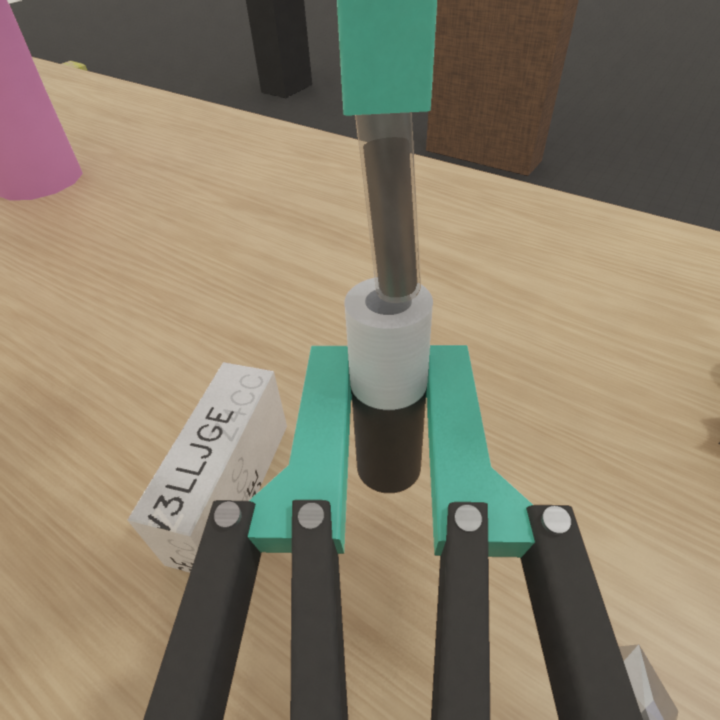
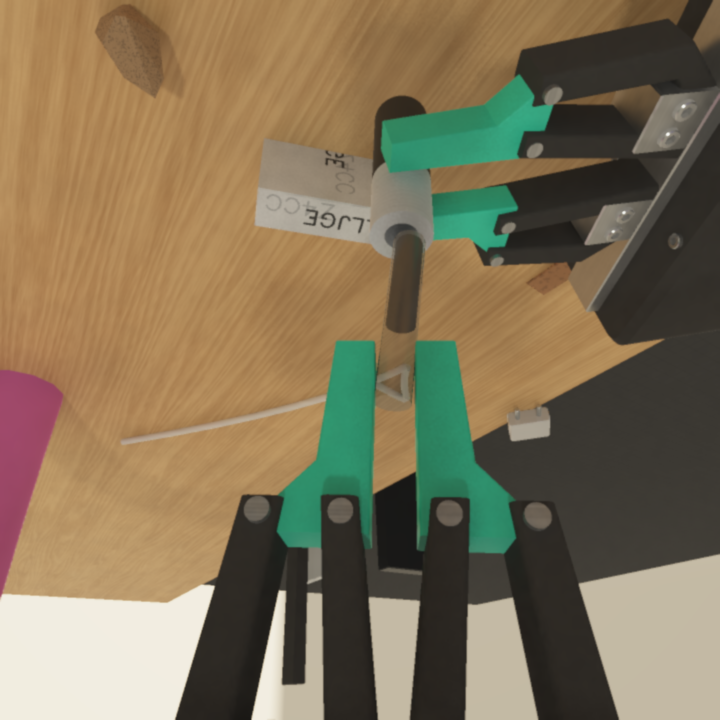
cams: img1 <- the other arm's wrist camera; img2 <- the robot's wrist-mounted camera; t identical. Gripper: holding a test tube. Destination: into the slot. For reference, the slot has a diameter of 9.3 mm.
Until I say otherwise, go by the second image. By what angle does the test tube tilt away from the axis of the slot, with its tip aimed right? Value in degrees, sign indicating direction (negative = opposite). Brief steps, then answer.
Tip at (409, 240)
30 mm back along its center line: (399, 336)
If it were straight, that would be at (411, 330)
The difference has a component of 12.2 px left
At about 4.27 px/mm, that's 12.2 / 4.27 = 2.9 mm
Its back end leans asin(2.9 / 30) = 6° that way, so its tip points right
Answer: +6
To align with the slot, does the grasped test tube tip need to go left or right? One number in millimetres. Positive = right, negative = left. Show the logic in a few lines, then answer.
Tip at (409, 240), slot at (401, 236)
Gap along the axis ≈ 3.4 mm
Pushed straight in, it lands at (409, 231)
Its miss has a component of 8.4 px right
Scale that way ≈ 3.71 px/mm
Offset = 8.4 / 3.71 = 2.3 mm
Answer: -2.3
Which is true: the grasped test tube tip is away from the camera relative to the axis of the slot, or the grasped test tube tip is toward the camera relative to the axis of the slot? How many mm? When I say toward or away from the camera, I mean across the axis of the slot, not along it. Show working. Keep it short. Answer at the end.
The second image: tip at (409, 240), slot at (401, 236)
The first image: tip at (398, 292), slot at (388, 300)
Let g be the gap along the axis, d the offset away from the second image's camera, and s the offset to the right in the second image
s ≈ 2.3 mm
In the second image it looks 1.1 mm out along the axis: 0.68 g + 0.73 d - 0.01 s = 1.1
In the first image it looks 1.9 mm across the axis (right is positive): -1.0 d + 0.1 s = 1.9
Solving: g = 3.4 mm, d = -1.7 mm
Answer: toward, 1.7 mm
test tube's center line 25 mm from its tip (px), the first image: (387, 156)
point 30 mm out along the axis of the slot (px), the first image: (388, 145)
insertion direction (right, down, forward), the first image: [0.04, 0.74, 0.68]
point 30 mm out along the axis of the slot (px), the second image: (401, 323)
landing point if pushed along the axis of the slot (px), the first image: (398, 306)
